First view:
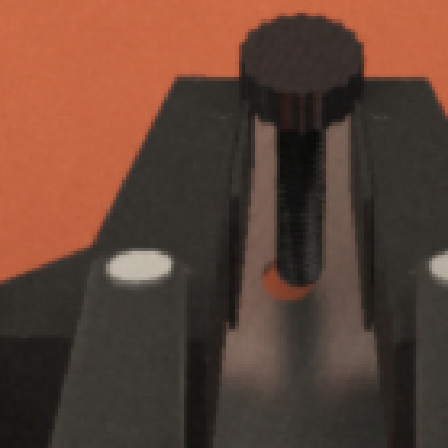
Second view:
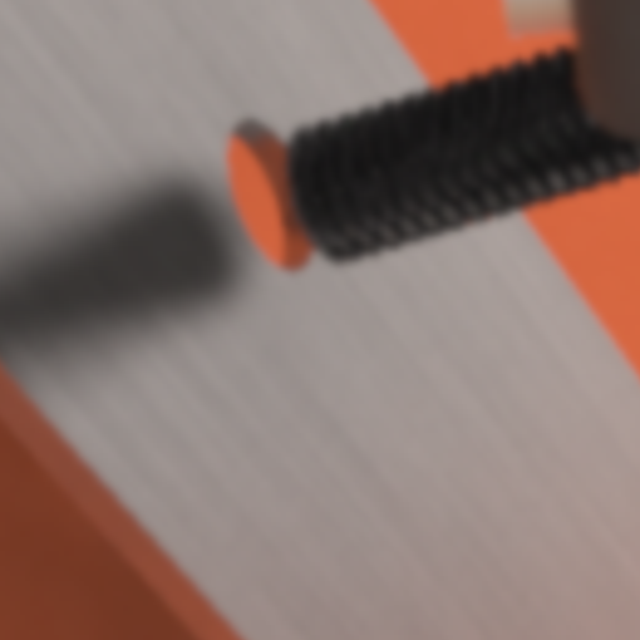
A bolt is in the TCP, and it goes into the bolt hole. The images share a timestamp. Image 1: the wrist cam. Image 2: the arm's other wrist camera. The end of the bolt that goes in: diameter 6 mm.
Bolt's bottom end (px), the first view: (299, 269)
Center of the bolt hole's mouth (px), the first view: (288, 277)
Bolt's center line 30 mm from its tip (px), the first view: (301, 72)
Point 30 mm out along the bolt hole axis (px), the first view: (287, 94)
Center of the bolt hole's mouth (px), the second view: (272, 195)
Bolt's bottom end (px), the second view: (317, 197)
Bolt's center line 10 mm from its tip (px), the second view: (538, 129)
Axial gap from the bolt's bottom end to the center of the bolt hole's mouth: 2.7 mm
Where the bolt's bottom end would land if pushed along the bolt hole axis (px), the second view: (260, 217)
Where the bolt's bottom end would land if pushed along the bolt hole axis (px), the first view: (299, 284)
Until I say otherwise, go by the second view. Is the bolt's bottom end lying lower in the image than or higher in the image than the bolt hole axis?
Lower
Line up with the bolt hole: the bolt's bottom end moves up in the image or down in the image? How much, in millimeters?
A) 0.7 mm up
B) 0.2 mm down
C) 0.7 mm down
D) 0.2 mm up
A
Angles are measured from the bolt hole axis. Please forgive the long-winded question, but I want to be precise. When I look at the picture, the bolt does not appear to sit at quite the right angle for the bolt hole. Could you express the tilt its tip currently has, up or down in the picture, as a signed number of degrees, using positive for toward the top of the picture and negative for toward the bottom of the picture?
+1.9°
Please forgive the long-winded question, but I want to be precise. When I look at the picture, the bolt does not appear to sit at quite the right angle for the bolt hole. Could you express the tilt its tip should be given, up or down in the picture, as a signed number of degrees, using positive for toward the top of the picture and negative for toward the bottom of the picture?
-1.9°
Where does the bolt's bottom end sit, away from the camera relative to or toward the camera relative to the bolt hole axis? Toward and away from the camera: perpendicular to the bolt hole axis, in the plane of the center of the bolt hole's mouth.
Toward
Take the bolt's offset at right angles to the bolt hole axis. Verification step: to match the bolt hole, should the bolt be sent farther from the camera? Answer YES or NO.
YES
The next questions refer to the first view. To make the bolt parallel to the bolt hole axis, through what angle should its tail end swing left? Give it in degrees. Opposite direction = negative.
0.2
